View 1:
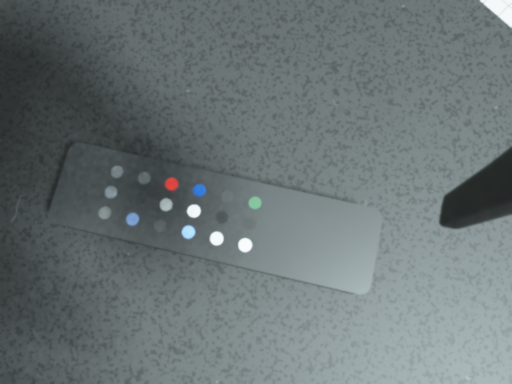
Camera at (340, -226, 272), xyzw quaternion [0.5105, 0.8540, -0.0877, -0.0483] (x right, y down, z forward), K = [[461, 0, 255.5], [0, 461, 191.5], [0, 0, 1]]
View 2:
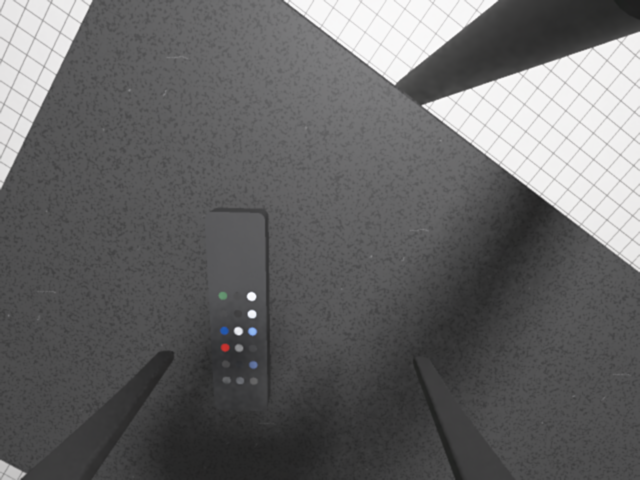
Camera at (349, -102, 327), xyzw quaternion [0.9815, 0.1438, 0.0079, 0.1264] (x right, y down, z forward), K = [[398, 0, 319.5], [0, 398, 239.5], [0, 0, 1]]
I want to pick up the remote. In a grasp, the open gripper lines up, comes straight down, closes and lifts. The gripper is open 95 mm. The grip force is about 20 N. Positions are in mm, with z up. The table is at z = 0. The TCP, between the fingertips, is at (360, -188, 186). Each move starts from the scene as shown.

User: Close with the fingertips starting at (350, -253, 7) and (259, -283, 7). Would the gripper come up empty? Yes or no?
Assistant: No

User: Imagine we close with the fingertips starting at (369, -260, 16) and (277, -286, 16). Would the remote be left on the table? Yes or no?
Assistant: No

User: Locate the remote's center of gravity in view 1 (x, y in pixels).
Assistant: (216, 218)

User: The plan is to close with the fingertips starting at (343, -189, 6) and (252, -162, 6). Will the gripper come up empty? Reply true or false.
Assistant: true

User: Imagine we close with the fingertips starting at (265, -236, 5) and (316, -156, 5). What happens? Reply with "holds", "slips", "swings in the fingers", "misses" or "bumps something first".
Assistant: slips

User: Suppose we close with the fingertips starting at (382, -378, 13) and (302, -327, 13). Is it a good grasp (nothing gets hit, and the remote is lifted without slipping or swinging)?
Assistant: No

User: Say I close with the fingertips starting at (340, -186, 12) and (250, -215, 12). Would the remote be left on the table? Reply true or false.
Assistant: false

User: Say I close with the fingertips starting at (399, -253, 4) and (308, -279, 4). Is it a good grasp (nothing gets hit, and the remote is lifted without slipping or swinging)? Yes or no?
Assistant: No

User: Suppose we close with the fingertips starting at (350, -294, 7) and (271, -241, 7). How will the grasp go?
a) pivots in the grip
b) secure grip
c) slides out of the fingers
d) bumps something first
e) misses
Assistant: d

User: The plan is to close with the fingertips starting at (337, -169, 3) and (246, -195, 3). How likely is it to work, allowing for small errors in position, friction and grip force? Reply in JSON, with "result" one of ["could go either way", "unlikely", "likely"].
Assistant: {"result": "could go either way"}
